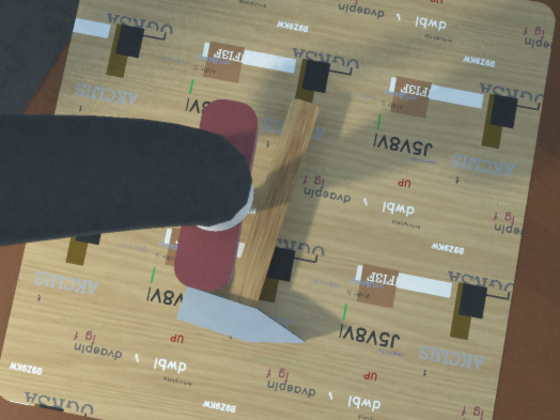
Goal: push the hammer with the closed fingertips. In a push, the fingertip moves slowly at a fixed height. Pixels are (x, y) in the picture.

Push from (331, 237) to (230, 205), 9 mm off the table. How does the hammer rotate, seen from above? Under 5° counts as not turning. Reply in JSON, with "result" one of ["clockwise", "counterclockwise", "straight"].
{"result": "counterclockwise"}
